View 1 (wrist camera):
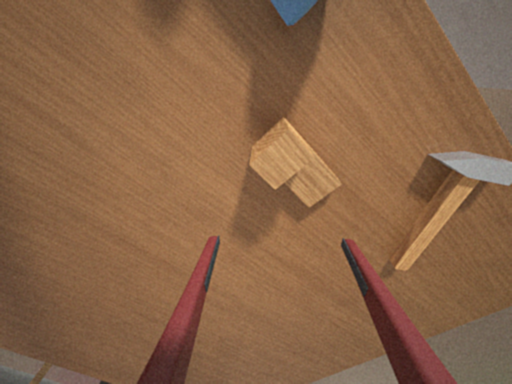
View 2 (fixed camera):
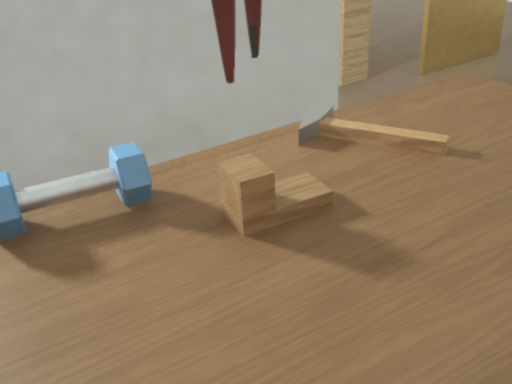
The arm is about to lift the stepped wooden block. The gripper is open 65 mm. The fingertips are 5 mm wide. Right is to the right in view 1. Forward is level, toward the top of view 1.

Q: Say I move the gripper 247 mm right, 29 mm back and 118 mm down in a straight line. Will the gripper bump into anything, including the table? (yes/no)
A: no
